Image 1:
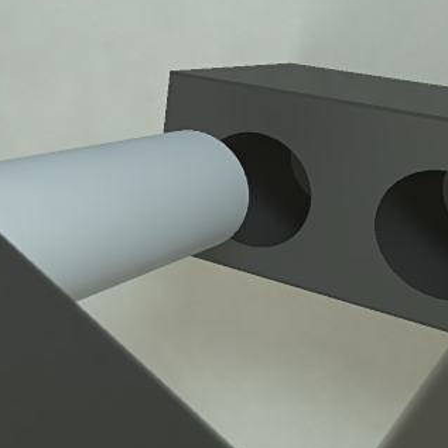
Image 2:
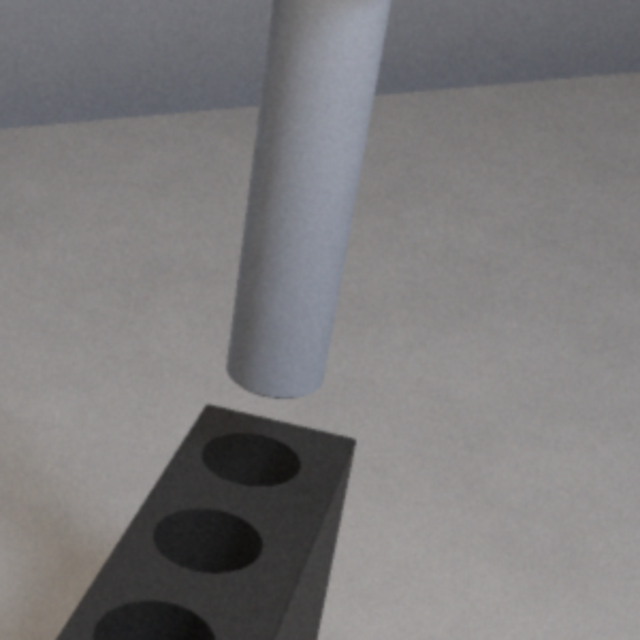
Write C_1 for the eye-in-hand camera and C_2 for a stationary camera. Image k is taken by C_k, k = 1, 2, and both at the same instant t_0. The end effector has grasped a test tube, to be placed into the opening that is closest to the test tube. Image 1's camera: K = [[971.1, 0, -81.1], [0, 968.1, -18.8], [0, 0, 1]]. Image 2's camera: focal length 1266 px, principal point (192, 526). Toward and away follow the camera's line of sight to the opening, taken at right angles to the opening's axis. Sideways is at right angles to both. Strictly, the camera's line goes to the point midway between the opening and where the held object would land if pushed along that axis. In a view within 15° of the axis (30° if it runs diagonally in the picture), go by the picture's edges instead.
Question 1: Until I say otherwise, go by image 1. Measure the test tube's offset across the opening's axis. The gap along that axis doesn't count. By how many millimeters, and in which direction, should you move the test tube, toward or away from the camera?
2.6 mm toward the camera

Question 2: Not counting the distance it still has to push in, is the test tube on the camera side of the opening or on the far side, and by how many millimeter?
On the far side, 2.6 mm.

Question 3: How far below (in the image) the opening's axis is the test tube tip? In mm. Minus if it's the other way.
-3.5

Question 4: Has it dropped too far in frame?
No

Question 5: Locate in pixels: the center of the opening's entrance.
(252, 189)

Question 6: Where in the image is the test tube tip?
(193, 188)

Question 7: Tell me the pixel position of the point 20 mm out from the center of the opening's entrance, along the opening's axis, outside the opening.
(213, 202)

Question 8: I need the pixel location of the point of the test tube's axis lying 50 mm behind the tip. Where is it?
(56, 226)

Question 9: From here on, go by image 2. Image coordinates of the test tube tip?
(274, 376)

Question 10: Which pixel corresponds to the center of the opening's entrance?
(251, 459)

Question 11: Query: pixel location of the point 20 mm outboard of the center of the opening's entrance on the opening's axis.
(261, 384)

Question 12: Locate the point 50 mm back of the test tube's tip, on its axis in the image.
(306, 163)

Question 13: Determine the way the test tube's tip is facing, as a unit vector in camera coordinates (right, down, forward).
[-0.10, 0.81, 0.58]

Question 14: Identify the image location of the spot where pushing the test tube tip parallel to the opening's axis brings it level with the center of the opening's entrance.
(263, 452)

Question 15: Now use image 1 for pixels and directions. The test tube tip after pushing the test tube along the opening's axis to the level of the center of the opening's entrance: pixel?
(235, 176)

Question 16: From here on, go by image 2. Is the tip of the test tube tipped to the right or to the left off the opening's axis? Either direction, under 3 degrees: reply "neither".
neither

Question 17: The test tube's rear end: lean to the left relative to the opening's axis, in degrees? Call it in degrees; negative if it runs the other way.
0
